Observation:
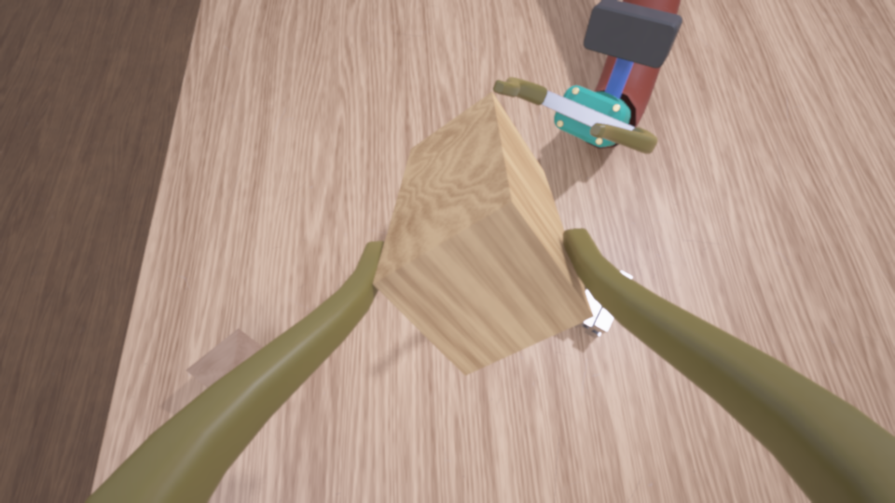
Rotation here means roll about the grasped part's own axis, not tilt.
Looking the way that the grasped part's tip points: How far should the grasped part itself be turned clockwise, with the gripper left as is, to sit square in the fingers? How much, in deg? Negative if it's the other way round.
31.0
